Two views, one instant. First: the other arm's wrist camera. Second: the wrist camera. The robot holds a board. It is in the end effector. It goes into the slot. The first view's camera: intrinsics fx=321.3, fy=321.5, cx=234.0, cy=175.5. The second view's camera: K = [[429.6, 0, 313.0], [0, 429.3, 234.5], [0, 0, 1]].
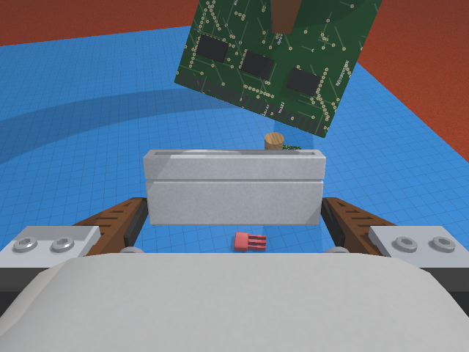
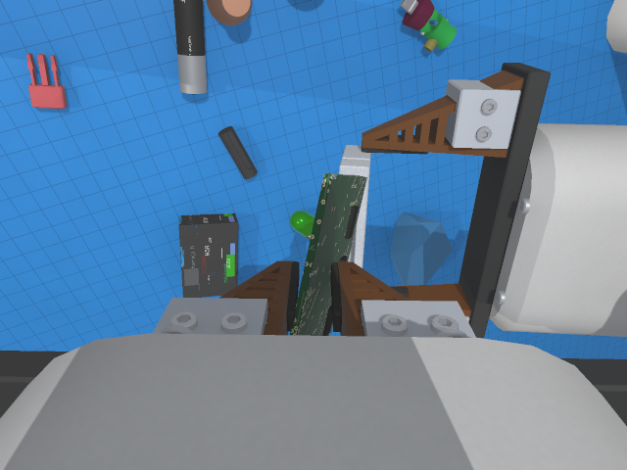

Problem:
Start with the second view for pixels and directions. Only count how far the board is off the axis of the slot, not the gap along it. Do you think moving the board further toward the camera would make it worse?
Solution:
Yes
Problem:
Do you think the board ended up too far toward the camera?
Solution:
Yes
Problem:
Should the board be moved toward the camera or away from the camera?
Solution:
away from the camera
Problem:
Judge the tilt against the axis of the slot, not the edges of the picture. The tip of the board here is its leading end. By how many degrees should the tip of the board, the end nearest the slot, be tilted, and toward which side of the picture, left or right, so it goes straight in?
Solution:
9° to the left
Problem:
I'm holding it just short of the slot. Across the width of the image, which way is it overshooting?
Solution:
To the left.
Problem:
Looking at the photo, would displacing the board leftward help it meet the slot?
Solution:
No
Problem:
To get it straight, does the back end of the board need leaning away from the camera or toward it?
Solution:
Away from the camera
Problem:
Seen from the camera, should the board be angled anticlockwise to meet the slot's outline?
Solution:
Yes
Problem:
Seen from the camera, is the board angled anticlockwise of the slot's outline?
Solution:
No
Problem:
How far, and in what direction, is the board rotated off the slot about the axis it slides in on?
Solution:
7 degrees clockwise
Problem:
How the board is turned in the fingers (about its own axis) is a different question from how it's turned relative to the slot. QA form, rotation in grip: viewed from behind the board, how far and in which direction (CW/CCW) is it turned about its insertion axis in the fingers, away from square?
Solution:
12° CW
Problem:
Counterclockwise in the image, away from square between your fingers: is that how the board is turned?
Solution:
No
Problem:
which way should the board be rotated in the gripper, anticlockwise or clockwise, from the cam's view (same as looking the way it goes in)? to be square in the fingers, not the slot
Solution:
anticlockwise
